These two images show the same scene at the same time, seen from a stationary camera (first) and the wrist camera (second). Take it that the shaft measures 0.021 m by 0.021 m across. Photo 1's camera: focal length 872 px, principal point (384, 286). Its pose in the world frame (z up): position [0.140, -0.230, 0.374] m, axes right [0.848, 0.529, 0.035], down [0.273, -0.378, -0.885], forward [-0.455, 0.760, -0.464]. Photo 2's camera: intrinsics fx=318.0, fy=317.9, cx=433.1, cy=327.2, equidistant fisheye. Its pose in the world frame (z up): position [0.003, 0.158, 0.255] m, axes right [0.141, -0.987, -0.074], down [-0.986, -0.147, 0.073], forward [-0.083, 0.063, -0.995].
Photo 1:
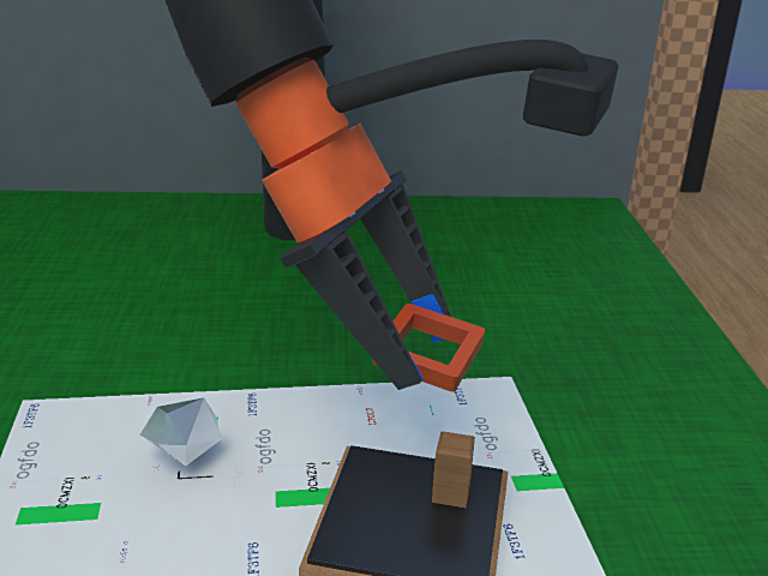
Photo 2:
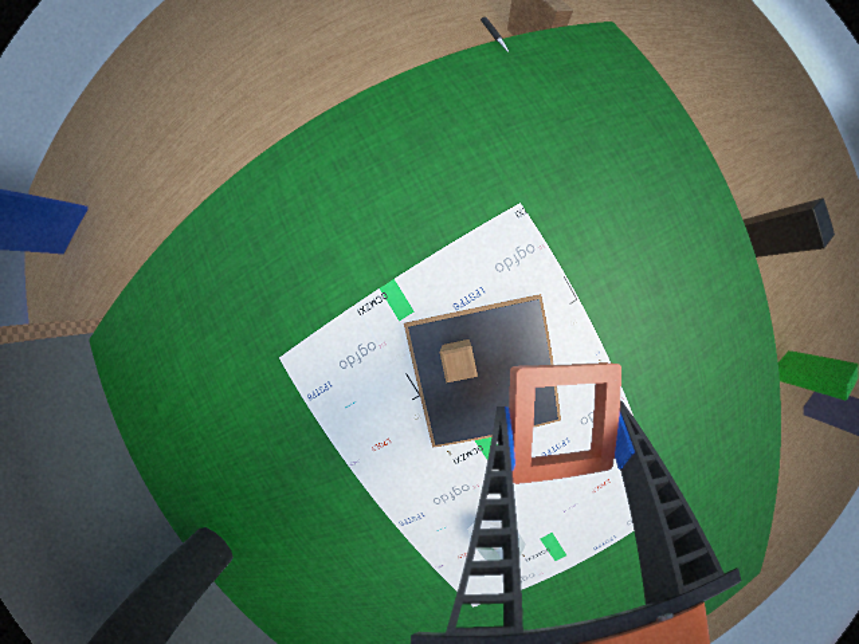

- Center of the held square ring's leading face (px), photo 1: (428, 353)
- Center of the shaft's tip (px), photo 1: (455, 441)
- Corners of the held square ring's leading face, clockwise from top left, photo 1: (405, 317), (483, 343), (454, 393), (370, 363)
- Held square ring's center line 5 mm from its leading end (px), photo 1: (429, 345)
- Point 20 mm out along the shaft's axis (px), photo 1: (458, 414)
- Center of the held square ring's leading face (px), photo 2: (560, 418)
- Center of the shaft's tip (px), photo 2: (458, 365)
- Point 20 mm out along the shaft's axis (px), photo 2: (458, 371)
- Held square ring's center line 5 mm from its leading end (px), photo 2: (565, 421)
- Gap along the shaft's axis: 84 mm
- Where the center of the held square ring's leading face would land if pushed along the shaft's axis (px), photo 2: (521, 374)
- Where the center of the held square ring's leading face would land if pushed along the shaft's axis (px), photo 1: (419, 480)
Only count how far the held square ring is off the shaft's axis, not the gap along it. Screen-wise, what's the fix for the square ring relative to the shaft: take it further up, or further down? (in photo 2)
Take it further up on the screen.
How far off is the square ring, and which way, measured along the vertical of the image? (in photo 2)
7 mm toward the bottom
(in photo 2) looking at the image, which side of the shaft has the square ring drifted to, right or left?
right
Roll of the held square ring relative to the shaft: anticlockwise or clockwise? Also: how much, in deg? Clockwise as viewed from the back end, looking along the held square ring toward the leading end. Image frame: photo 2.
Clockwise, 12°
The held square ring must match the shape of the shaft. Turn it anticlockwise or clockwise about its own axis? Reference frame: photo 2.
Anticlockwise
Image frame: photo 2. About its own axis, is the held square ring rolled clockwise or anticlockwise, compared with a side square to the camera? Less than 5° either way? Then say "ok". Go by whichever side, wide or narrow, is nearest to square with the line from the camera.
Anticlockwise
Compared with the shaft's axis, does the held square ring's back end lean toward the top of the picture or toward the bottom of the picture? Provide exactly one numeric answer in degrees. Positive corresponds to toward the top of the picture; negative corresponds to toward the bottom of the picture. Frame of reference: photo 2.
6
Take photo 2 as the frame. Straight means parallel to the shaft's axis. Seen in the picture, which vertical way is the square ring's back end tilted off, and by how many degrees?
Up, 6°
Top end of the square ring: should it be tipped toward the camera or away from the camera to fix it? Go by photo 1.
away
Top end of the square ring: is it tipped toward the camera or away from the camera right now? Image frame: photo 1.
toward
